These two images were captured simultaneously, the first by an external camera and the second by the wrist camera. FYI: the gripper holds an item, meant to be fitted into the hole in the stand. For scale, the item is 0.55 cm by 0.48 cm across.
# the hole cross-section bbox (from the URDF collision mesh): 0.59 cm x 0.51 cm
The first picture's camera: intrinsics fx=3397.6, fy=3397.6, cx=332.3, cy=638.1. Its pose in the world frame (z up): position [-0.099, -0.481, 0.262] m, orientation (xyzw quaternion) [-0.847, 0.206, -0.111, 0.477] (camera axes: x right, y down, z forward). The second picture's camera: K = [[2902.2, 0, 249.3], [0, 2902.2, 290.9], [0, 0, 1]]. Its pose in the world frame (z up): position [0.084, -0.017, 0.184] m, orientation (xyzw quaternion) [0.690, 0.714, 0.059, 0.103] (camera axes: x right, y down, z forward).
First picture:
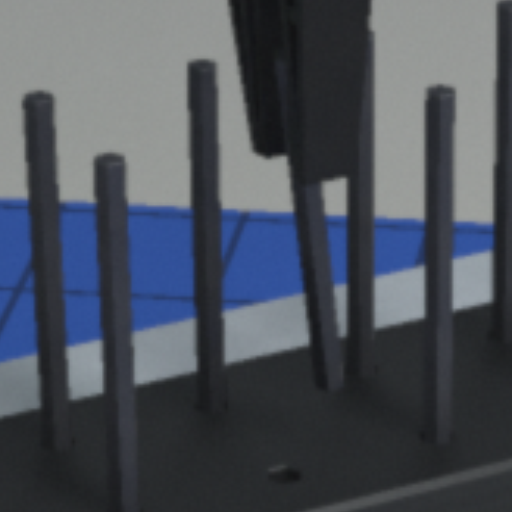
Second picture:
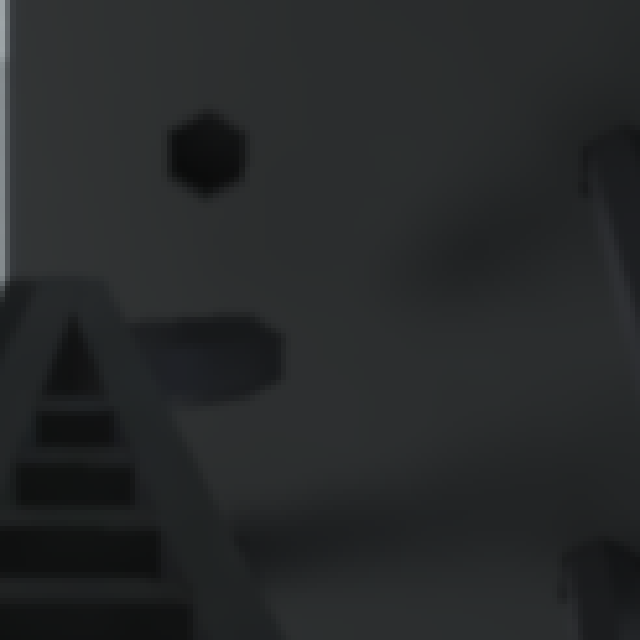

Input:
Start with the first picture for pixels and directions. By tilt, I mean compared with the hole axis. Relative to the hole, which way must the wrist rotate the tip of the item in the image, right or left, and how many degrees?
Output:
Left, 5 degrees
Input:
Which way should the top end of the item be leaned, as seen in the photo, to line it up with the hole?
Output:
Right
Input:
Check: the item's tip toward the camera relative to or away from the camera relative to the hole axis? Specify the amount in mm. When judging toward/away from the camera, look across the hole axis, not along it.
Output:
Away, 8.3 mm
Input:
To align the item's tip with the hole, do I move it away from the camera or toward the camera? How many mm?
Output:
Toward, 8.3 mm
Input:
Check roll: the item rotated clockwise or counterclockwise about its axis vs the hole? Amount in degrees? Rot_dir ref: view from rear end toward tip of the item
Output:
Counterclockwise, 1°
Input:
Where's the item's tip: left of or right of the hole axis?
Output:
Right
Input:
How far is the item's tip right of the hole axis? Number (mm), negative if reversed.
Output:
7.8
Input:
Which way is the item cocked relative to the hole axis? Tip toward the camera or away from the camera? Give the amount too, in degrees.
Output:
Away, 17°
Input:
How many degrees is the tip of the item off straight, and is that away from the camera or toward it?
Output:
17°, away from the camera
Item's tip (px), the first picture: [329, 382]
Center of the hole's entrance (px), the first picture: [284, 474]
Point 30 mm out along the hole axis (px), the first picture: [281, 312]
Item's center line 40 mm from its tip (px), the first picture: [308, 200]
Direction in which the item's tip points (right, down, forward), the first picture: [0.08, 0.66, 0.74]
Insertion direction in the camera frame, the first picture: [0.01, 0.85, 0.52]
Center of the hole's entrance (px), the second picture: [208, 155]
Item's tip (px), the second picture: [249, 355]
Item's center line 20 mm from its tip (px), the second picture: [153, 367]
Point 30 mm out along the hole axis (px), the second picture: [167, 248]
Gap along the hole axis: 12.9 mm
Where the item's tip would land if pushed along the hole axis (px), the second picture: [262, 309]
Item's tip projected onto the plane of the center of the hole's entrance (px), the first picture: [330, 450]
